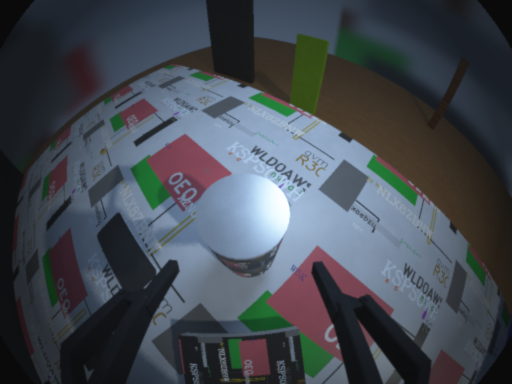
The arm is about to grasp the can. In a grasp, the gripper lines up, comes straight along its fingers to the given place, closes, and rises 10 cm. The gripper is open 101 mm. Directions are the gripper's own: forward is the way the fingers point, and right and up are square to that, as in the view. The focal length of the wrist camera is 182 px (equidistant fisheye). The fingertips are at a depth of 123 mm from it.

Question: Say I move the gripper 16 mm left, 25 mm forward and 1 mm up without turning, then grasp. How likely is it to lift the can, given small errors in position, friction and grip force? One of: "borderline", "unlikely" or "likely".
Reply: borderline
